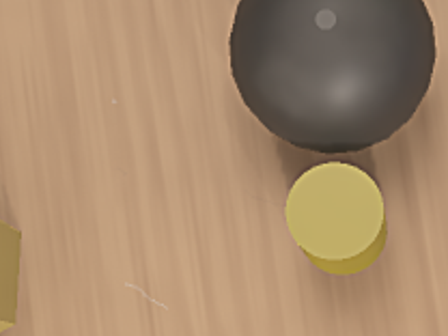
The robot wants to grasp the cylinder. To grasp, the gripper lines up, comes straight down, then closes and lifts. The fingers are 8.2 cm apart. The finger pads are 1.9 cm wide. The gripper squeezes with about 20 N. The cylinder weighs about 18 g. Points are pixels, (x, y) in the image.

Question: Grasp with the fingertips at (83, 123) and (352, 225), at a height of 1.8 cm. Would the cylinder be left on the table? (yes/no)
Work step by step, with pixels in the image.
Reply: Way in: a finger hits the cylinder at (363, 182).
Answer: yes
